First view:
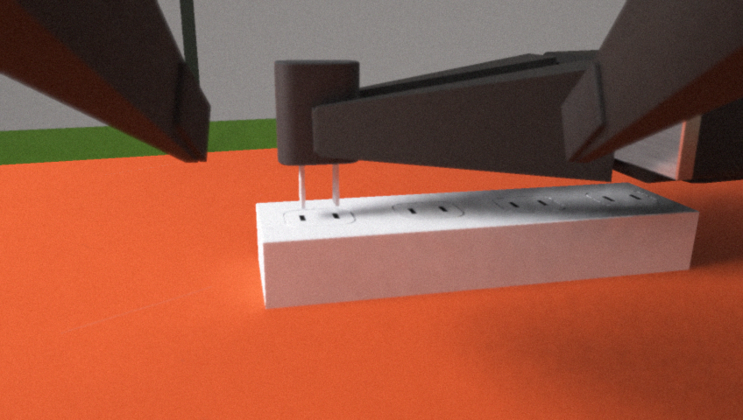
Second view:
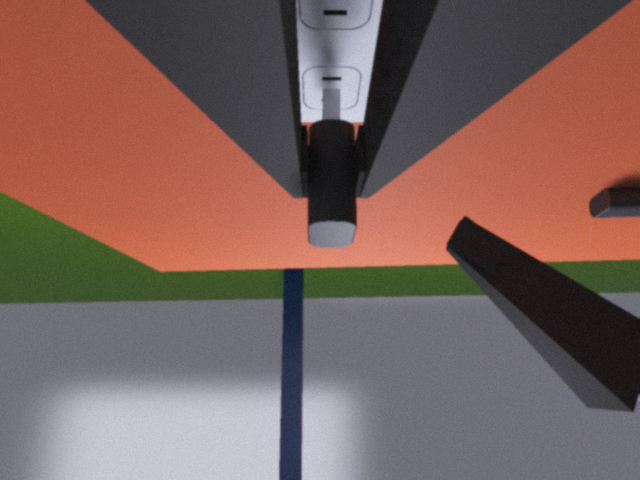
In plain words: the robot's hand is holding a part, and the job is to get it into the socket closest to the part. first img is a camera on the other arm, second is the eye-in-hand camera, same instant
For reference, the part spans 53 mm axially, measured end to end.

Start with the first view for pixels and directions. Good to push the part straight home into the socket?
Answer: Yes. It's lined up and straight, so guide it straight in.
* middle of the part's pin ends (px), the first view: (319, 205)
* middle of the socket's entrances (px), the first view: (319, 216)
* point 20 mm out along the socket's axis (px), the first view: (318, 165)
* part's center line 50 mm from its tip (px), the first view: (317, 69)
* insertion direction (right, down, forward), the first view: [-0.01, 0.95, 0.31]
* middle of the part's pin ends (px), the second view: (330, 99)
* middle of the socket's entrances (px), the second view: (331, 89)
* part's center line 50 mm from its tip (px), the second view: (331, 227)
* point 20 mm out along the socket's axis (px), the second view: (331, 137)
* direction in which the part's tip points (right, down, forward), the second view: [0.01, -0.95, 0.30]
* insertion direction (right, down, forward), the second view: [0.00, -0.95, 0.30]
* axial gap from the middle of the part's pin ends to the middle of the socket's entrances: 4.5 mm
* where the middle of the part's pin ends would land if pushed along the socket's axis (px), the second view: (330, 89)
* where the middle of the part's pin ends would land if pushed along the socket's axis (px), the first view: (319, 216)
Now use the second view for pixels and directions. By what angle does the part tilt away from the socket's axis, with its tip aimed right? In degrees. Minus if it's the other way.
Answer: 0
